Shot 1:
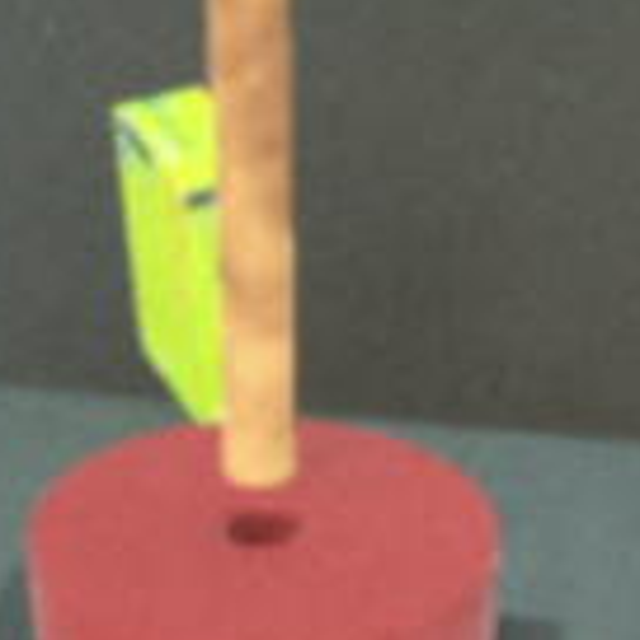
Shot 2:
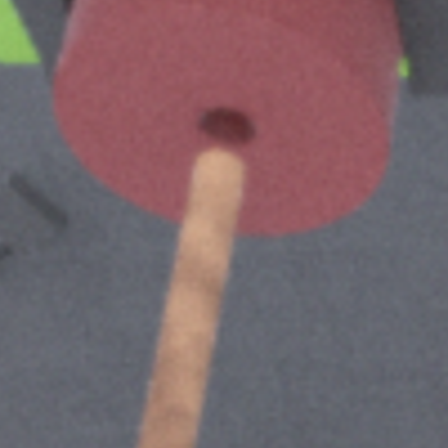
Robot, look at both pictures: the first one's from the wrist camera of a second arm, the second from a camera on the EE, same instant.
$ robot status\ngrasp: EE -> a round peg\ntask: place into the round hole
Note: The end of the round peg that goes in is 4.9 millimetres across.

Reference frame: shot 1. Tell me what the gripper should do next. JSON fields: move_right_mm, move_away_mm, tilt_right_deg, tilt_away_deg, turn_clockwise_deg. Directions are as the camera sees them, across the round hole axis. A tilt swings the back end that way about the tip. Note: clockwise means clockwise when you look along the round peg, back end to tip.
{"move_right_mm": 0.0, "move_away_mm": 0.0, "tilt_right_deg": 0, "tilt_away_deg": 0, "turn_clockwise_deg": 0}

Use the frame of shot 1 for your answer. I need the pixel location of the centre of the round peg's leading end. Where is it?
(258, 469)

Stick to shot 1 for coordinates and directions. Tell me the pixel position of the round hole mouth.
(260, 524)

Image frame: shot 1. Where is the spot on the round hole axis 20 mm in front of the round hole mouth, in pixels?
(254, 279)

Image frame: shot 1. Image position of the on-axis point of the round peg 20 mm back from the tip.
(252, 214)

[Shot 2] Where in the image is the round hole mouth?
(227, 130)

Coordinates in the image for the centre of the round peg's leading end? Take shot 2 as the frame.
(220, 167)

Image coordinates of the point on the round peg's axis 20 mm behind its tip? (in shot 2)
(188, 330)

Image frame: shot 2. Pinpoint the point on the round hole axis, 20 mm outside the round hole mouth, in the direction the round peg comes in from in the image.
(196, 289)

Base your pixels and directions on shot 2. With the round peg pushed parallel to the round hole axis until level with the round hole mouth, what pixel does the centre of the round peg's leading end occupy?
(227, 130)

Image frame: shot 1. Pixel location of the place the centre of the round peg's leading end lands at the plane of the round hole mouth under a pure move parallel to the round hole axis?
(260, 524)
